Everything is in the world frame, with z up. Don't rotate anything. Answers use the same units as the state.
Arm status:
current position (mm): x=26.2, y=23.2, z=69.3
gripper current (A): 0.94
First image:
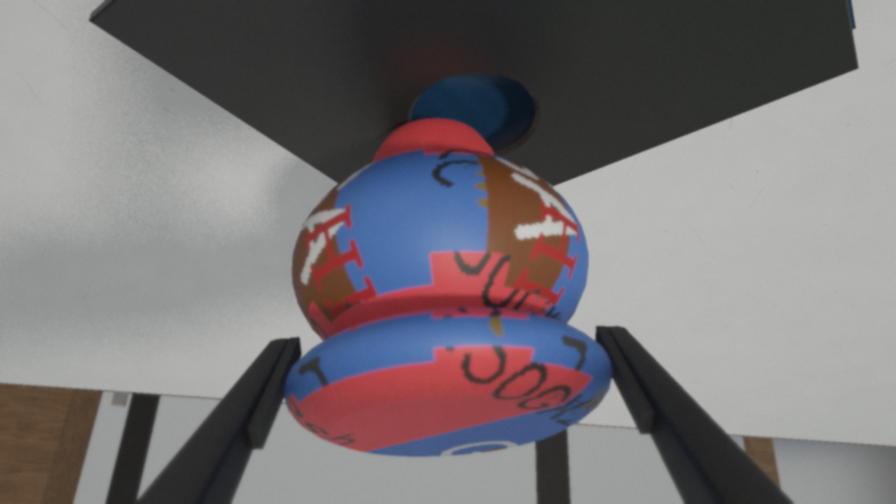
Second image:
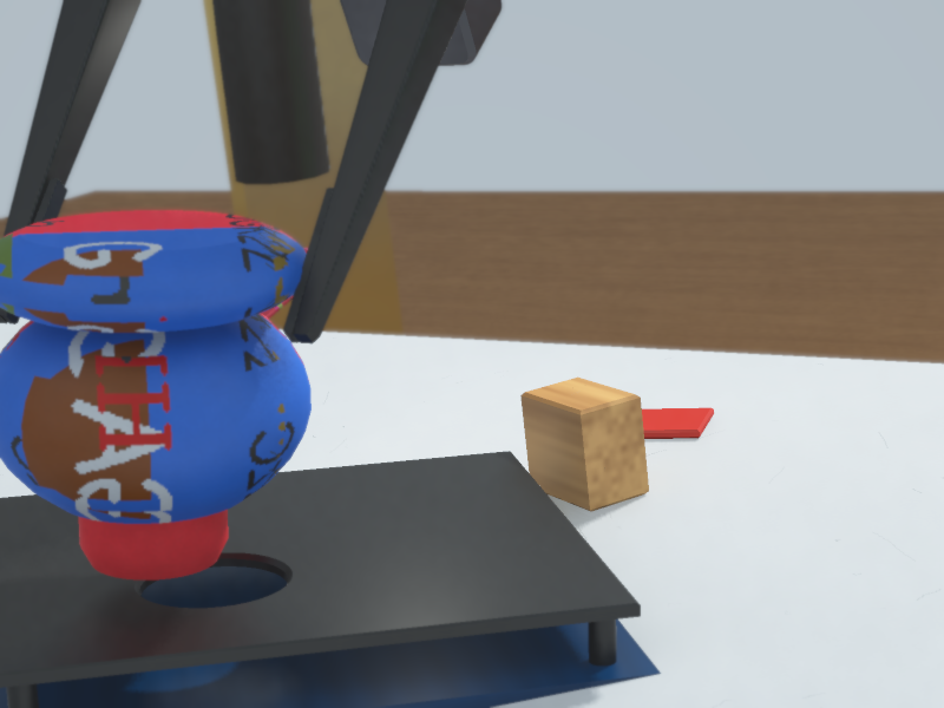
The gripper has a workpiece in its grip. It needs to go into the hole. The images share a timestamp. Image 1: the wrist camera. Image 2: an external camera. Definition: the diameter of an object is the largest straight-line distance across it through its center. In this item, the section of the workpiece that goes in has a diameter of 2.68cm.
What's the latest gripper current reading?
0.94 A
